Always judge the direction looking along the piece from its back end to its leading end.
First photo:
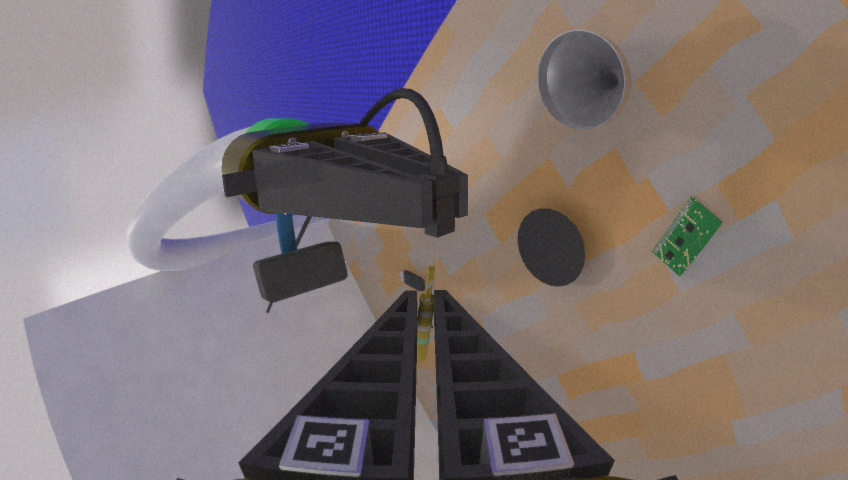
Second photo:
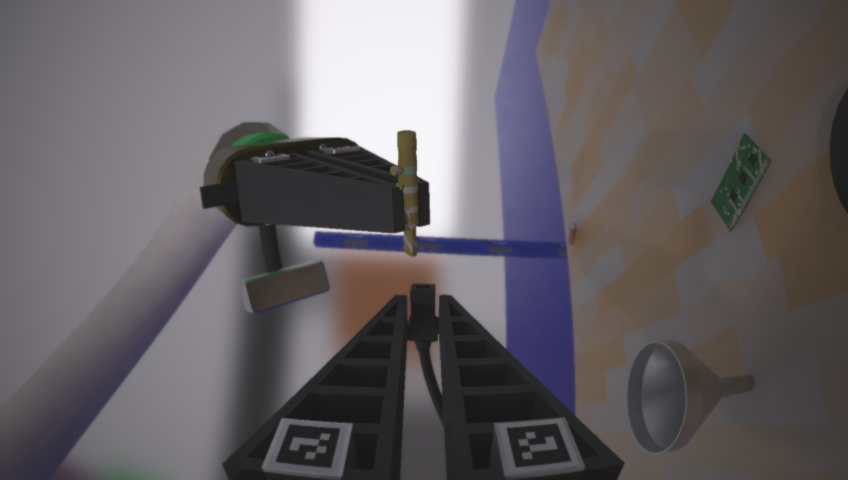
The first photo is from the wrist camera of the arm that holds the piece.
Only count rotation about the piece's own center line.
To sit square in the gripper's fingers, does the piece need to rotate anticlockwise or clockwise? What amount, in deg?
Clockwise, 3.4°
